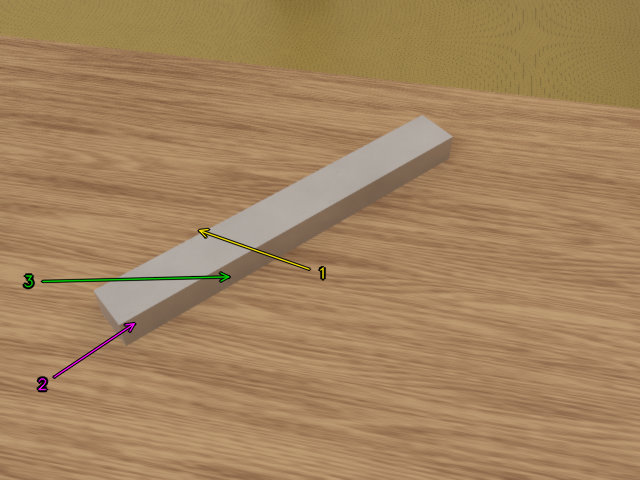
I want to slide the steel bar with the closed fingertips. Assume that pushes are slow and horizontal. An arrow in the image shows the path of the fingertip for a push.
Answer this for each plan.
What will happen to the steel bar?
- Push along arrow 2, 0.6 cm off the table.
It slides along with almost no turn.
